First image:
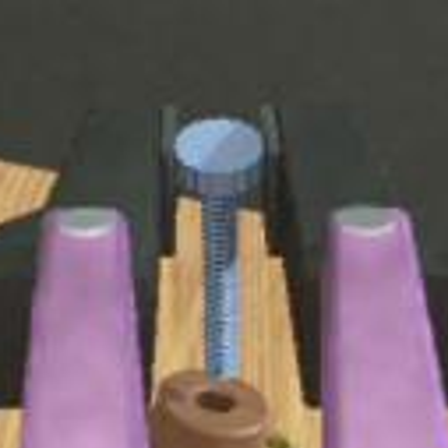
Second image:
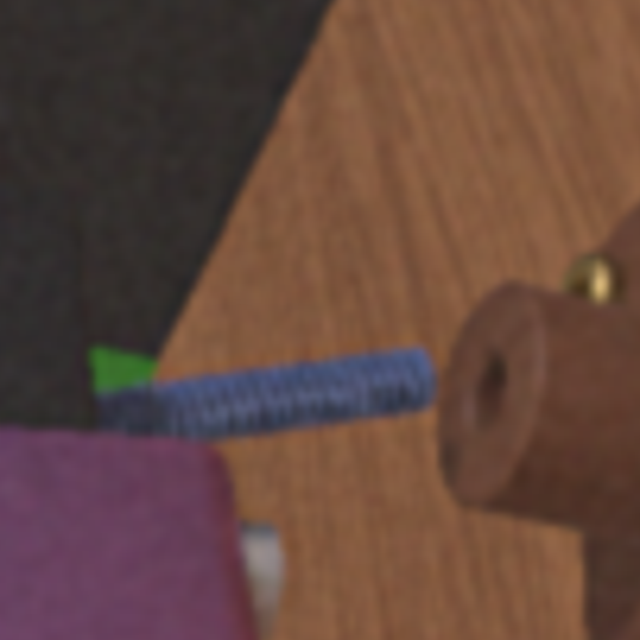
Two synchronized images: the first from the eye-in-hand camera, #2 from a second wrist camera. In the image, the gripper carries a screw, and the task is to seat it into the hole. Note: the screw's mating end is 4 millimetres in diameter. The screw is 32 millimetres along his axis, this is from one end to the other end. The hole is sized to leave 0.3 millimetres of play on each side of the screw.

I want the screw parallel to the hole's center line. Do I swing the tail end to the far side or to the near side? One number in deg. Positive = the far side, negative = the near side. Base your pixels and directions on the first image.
17
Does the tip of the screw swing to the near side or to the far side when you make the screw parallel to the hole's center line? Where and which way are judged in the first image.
Near side
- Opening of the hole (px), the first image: (214,398)
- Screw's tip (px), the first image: (220,368)
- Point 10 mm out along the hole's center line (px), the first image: (230,322)
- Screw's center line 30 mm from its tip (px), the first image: (219,160)
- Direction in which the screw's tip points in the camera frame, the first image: [0.03, 0.87, 0.50]
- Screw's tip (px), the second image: (422,379)
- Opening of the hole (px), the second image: (483,392)
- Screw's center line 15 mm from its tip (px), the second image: (182,413)
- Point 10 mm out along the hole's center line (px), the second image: (327,356)
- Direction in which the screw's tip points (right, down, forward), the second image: [0.96, -0.13, 0.24]
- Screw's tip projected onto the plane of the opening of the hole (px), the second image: (484,393)
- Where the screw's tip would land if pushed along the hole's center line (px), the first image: (214,399)
